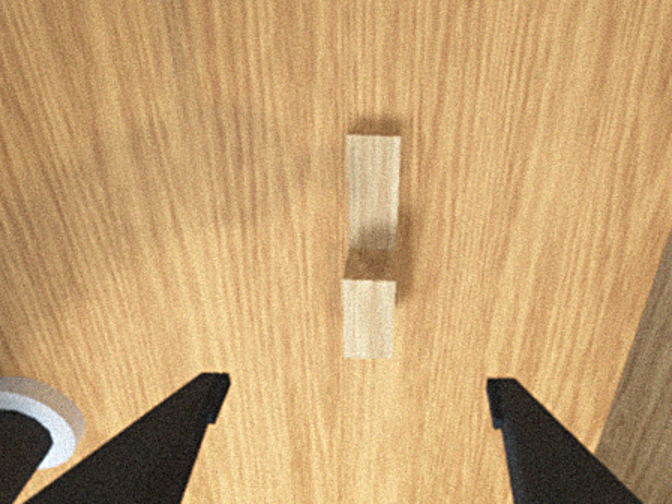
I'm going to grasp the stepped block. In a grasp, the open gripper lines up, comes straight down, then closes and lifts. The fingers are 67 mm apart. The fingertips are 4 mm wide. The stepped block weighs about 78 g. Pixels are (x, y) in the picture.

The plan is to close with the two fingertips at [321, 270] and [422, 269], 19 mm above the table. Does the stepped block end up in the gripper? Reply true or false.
true
